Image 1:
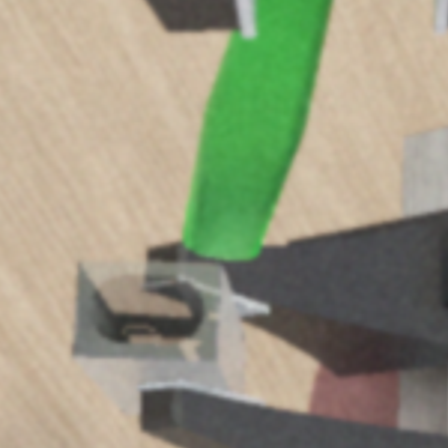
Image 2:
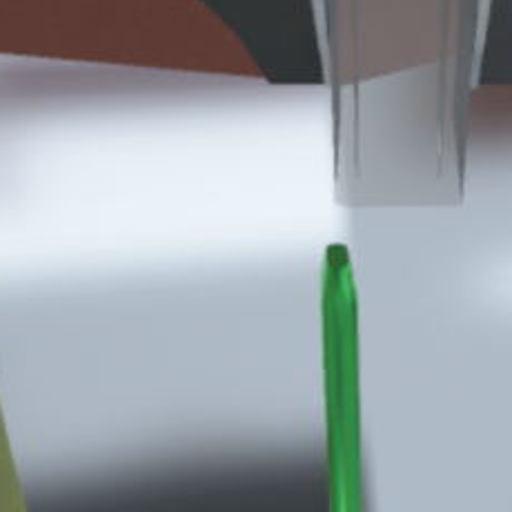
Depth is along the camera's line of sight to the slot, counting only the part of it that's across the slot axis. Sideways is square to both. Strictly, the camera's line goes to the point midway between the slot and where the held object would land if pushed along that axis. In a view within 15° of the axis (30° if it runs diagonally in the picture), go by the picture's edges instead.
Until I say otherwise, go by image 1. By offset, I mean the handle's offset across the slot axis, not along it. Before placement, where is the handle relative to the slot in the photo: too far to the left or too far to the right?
It's too far to the right.
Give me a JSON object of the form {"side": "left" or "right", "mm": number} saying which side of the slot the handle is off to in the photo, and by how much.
{"side": "right", "mm": 11.6}
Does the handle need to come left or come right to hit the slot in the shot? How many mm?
Left, 11.6 mm
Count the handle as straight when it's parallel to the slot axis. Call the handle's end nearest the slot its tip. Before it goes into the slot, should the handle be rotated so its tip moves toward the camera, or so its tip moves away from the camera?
It should be rotated so its tip moves toward the camera.
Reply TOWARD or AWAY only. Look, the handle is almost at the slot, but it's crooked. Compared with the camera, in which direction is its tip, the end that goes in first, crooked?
AWAY
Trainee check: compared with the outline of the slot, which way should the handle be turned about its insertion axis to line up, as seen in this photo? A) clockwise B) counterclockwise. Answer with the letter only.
B
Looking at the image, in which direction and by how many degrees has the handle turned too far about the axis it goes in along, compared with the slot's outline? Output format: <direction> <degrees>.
clockwise 5
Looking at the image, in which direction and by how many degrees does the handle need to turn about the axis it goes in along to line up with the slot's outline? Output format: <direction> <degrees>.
counterclockwise 5
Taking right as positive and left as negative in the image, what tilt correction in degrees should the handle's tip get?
9°
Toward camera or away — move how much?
1.6 mm toward the camera.
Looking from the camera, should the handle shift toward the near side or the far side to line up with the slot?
Near side
